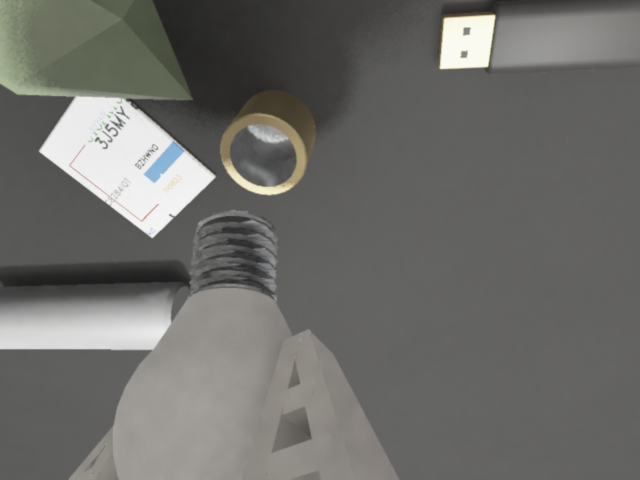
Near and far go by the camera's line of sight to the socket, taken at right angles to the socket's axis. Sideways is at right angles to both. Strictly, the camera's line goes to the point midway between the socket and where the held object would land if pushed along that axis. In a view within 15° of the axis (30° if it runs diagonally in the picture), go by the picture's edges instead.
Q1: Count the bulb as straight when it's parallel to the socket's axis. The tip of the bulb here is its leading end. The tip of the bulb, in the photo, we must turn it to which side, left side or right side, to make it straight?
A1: right

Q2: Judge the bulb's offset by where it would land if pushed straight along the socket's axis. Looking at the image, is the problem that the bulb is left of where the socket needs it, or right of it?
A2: It's right of it.

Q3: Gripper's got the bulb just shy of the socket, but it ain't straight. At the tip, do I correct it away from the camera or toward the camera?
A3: Away
